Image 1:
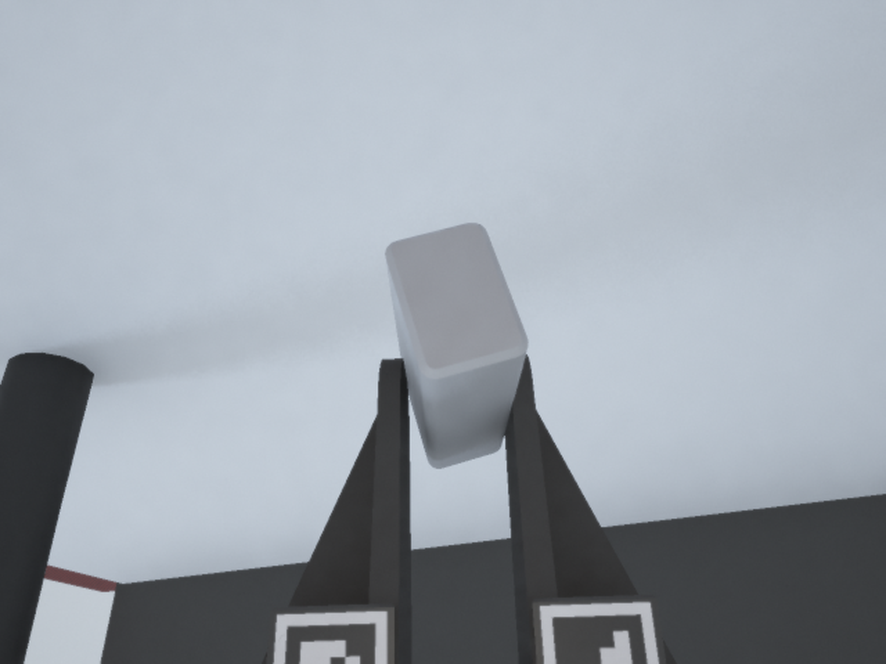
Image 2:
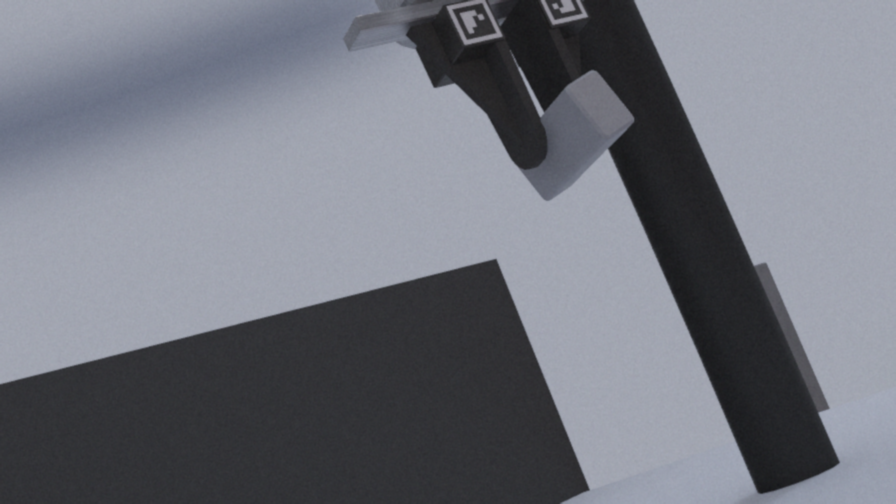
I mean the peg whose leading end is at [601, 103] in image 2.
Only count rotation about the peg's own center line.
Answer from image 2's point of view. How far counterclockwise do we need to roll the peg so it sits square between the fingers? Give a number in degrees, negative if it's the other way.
-15

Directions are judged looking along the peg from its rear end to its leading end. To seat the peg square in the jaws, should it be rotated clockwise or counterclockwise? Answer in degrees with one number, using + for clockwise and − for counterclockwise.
-15

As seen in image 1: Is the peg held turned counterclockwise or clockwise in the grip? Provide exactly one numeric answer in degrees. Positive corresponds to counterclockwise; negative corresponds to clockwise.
15

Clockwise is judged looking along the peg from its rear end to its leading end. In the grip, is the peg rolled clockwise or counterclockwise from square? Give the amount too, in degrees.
clockwise, 15°
